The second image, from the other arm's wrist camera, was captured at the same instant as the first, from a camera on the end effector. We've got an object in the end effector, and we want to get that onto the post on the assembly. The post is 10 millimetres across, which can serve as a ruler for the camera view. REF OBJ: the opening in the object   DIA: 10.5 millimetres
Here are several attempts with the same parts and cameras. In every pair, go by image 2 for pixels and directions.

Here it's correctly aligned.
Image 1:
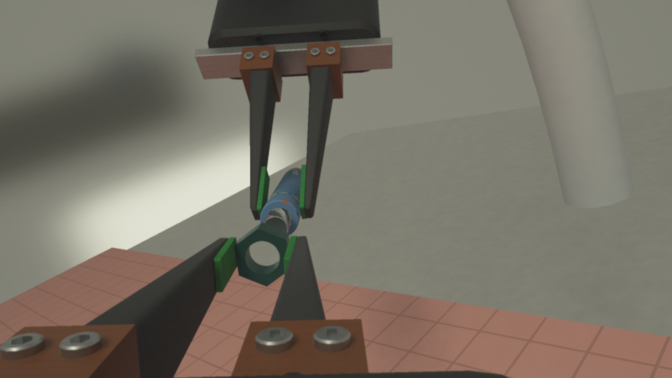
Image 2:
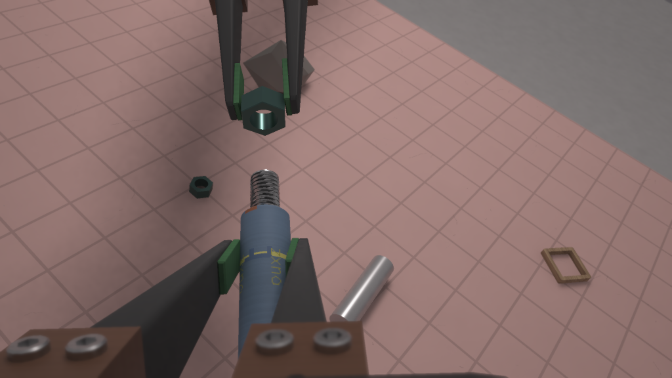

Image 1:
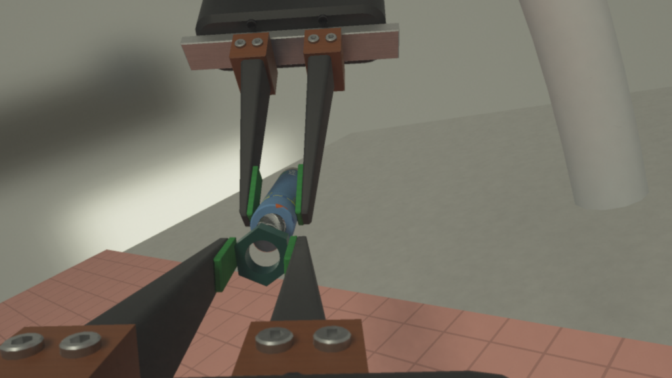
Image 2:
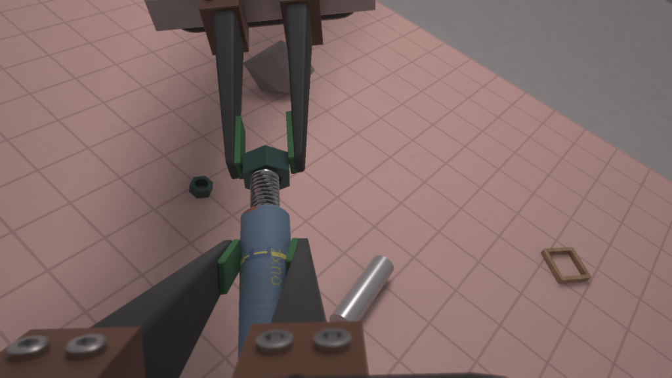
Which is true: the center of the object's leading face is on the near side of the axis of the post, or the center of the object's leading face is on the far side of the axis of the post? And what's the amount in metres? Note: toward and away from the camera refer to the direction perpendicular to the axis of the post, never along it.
Far side, 0.004 m
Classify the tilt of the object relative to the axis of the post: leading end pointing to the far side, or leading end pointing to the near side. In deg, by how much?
Far side, 2°
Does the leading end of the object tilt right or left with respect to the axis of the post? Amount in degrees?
Right, 1°
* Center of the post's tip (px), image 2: (264, 177)

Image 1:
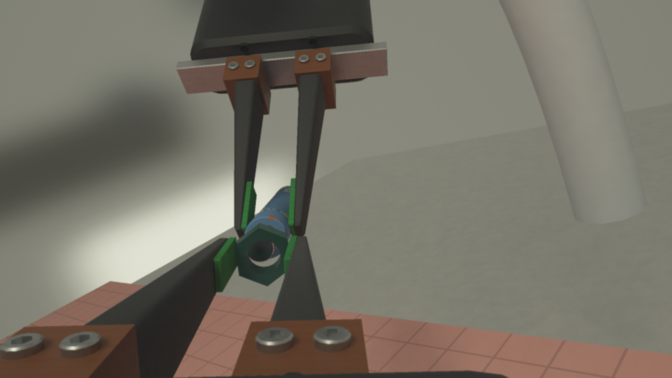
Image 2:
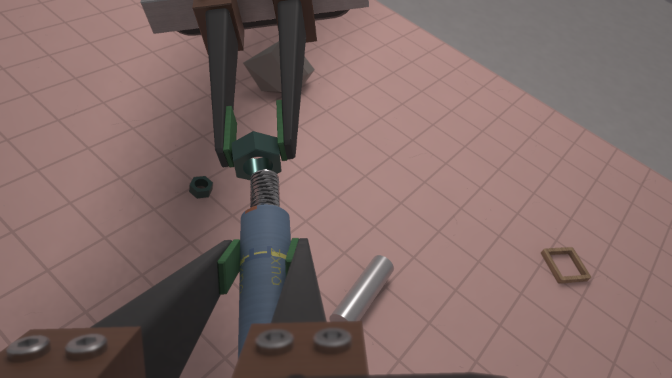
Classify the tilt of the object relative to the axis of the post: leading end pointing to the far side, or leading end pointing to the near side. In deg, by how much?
Near side, 2°
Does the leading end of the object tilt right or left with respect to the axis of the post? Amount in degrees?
Right, 5°
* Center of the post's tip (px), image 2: (264, 177)

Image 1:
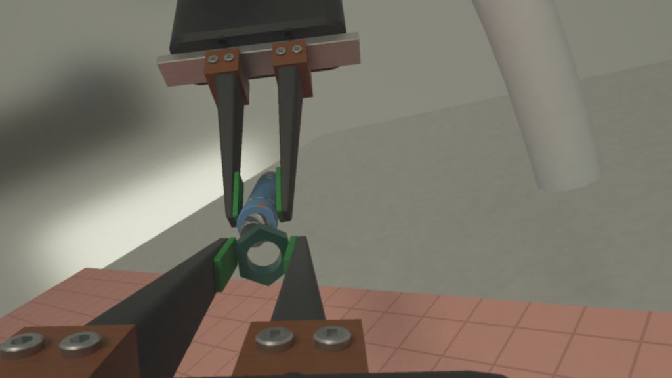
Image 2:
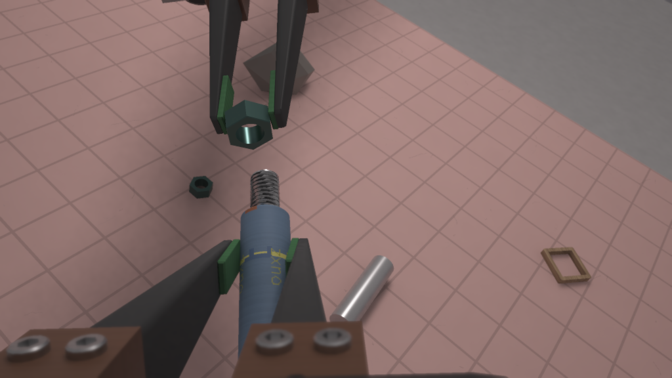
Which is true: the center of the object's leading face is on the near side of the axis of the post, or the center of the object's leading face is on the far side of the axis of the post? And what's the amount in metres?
Far side, 0.001 m
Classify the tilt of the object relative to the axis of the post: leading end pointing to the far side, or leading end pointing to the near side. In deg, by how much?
Near side, 1°
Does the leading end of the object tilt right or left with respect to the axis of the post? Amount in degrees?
Right, 5°
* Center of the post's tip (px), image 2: (264, 177)

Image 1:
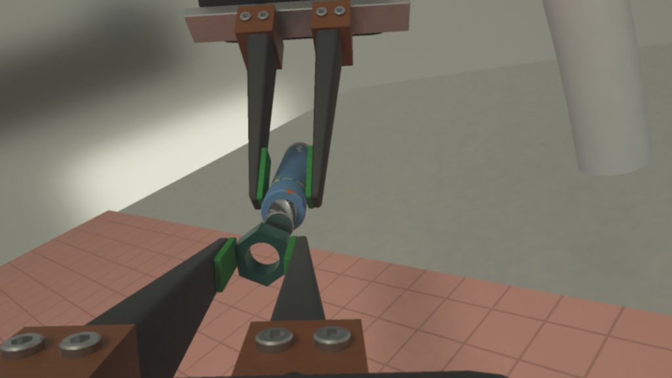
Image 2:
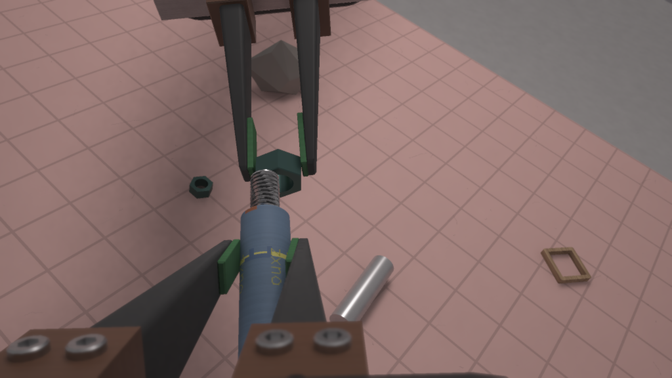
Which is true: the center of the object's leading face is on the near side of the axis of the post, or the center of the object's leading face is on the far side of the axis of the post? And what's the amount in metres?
Far side, 0.006 m
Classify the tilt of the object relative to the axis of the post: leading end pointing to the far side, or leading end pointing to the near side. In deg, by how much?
0°
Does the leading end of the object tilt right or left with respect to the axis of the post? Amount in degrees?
Left, 2°
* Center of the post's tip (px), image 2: (264, 177)
